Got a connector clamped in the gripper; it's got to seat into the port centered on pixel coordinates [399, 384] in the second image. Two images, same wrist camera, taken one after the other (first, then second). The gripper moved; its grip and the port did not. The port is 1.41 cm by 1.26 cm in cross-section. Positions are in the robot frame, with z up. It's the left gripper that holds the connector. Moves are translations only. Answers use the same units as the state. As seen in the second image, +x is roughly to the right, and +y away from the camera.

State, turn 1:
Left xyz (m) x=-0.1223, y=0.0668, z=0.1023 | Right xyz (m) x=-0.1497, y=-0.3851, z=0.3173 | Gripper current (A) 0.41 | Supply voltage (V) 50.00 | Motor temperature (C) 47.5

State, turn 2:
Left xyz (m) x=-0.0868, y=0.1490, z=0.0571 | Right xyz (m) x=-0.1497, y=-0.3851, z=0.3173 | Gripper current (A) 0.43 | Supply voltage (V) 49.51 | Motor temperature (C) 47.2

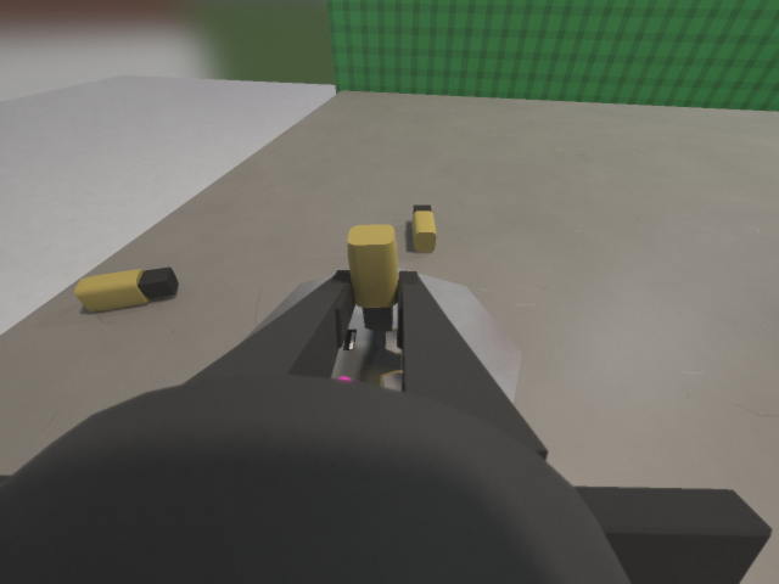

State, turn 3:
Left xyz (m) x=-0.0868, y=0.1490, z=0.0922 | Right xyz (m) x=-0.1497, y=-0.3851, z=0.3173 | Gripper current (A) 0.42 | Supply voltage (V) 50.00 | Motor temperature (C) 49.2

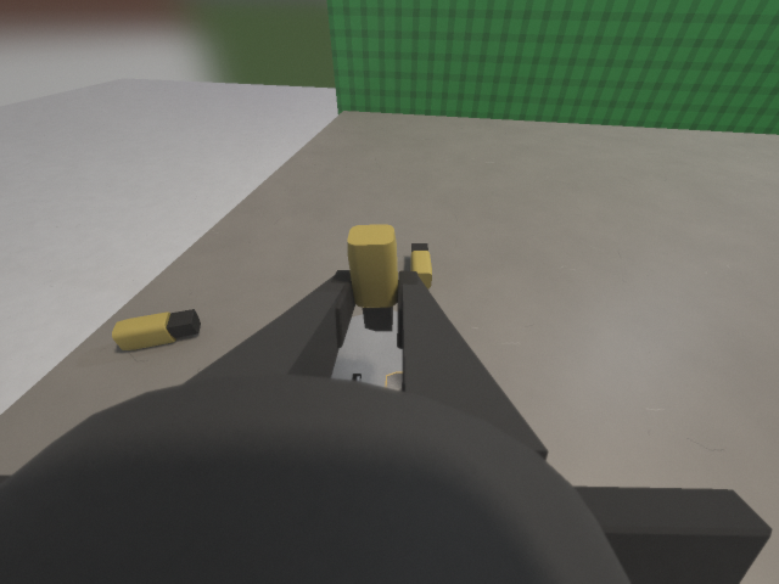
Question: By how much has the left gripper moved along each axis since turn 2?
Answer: x=0.0000, y=0.0000, z=0.0351

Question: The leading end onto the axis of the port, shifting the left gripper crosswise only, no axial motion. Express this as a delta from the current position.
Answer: x=0.0093, y=-0.0056, z=0.0000
